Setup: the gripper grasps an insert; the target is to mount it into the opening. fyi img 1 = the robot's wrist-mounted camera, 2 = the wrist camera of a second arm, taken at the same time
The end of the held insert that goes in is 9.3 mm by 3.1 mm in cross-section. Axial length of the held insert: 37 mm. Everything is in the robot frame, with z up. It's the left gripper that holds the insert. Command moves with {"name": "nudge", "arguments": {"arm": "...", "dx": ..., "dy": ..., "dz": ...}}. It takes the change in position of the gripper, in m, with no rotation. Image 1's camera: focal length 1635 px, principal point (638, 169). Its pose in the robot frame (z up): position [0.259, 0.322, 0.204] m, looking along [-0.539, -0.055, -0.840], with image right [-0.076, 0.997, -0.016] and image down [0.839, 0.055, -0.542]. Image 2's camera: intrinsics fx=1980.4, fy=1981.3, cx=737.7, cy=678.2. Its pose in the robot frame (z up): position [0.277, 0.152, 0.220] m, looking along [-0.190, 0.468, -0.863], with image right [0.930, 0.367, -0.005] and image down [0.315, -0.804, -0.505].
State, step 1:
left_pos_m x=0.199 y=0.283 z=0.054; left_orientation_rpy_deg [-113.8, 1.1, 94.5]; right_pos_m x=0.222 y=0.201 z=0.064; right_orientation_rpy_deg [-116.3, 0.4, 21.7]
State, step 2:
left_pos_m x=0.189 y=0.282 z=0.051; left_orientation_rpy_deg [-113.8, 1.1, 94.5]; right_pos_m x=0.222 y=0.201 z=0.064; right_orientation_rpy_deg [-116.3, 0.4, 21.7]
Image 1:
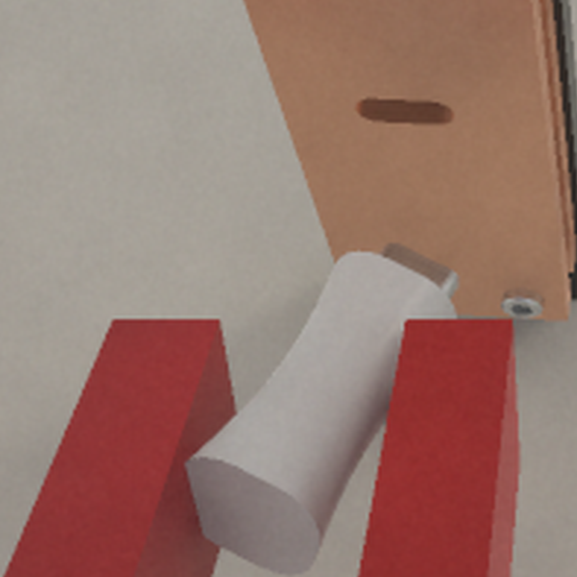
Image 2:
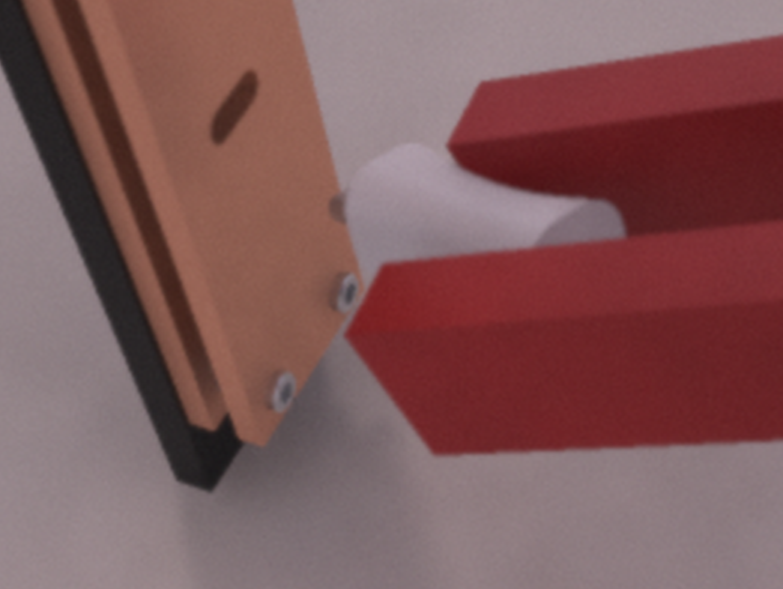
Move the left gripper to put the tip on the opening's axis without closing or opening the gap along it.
{"name": "nudge", "arguments": {"arm": "left", "dx": 0.000, "dy": -0.002, "dz": 0.012}}
